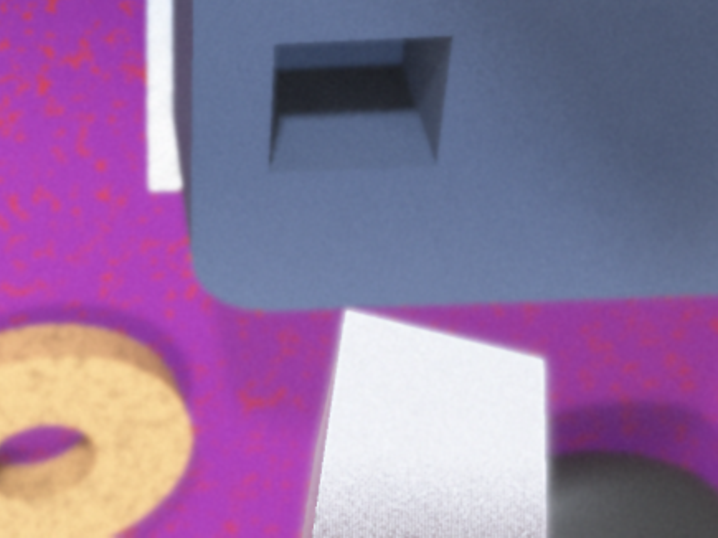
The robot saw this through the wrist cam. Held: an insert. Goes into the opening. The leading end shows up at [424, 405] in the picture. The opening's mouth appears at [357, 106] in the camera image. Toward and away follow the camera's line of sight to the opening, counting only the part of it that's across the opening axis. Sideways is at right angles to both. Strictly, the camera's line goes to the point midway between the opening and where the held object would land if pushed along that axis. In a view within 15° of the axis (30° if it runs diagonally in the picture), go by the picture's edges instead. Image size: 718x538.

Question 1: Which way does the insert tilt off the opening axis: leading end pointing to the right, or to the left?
Right

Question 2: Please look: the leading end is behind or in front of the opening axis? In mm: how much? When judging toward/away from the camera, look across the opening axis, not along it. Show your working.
Leading end at [424, 405], opening at [357, 106]
Gap along the axis ≈ 22.7 mm
Pushed straight in, it lands at [355, 158]
Its miss has a component of 50.2 px away from the viewer
Scale that way ≈ 9.95 px/mm
Offset = 50.2 / 9.95 = 5.0 mm
So: Behind, 5.0 mm

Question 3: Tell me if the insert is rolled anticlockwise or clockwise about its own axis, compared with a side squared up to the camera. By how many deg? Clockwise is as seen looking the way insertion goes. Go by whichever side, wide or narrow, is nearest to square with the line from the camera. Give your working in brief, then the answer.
Across its leading end, its midline runs from [329, 380] to [522, 430]
Square to the camera, that would run from [328, 389] to [524, 421]
So it's rolled about 8° clockwise
So: Clockwise, 8 degrees

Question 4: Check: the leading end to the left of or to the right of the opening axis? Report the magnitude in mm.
Left, 1.2 mm

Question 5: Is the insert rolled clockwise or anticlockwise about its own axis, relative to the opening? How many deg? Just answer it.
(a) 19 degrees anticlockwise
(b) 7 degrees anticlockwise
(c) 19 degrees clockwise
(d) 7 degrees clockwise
d

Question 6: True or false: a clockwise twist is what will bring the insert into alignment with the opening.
False

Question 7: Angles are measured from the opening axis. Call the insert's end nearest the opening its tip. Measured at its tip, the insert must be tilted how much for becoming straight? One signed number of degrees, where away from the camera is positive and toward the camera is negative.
-13°
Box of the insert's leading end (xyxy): [314, 309, 544, 498]
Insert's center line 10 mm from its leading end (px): [415, 523]
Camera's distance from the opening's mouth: 12.1 cm
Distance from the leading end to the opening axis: 5.2 mm
